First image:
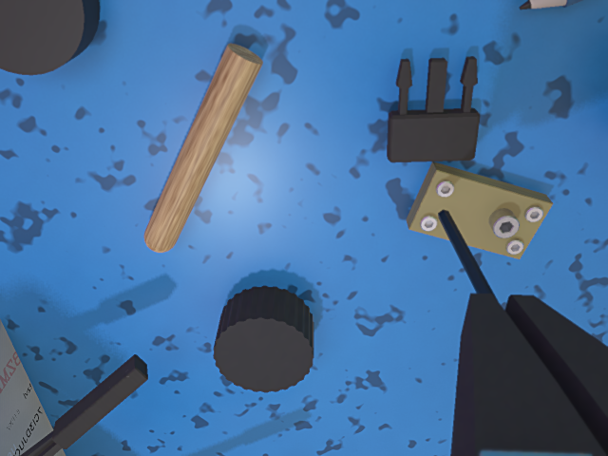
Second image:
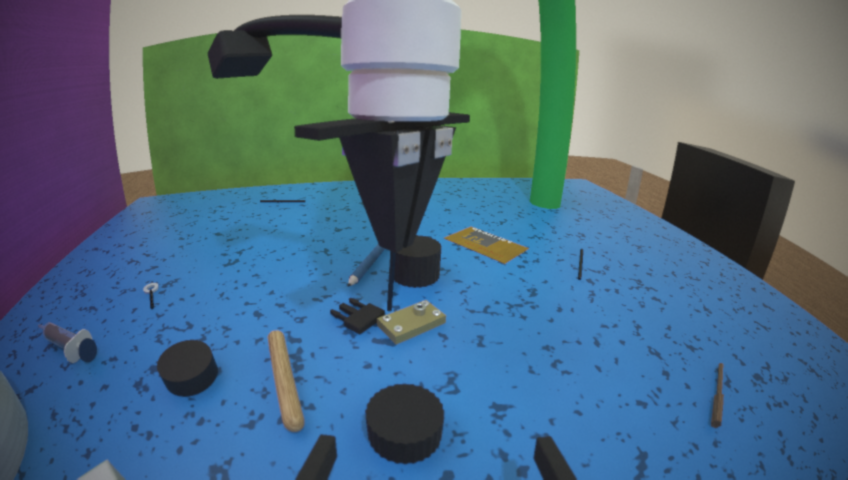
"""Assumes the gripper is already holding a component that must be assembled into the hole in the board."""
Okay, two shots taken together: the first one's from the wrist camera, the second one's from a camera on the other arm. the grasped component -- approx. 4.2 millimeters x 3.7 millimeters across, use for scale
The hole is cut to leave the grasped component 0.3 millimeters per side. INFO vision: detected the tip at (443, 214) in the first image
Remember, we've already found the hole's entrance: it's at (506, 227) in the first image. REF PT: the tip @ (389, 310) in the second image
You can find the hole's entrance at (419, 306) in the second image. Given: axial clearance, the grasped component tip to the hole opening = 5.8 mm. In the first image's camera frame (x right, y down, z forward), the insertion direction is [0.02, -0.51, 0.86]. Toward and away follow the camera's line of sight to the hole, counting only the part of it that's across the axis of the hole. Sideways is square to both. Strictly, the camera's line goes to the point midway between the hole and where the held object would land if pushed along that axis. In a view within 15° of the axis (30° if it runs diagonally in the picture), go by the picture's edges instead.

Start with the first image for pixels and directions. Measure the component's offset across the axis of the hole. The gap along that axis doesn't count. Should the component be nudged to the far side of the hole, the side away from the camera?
Yes
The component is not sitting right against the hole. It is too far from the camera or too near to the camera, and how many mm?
Too near to the camera, by 20 mm.
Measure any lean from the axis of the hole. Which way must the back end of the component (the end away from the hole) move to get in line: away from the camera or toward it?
Toward it
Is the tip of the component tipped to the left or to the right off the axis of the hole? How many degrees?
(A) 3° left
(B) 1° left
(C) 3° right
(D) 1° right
A
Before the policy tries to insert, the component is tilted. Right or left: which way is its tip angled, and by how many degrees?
Left, 3 degrees
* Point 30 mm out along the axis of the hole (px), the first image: (535, 275)
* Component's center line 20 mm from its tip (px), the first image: (460, 246)
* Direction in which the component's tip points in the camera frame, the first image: [-0.05, -0.53, 0.85]
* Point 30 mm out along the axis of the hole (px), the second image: (421, 272)
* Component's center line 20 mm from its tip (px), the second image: (390, 286)
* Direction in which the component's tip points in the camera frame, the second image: [-0.10, 0.92, 0.38]
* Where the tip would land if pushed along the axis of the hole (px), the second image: (389, 316)
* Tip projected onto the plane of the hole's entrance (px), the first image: (439, 206)
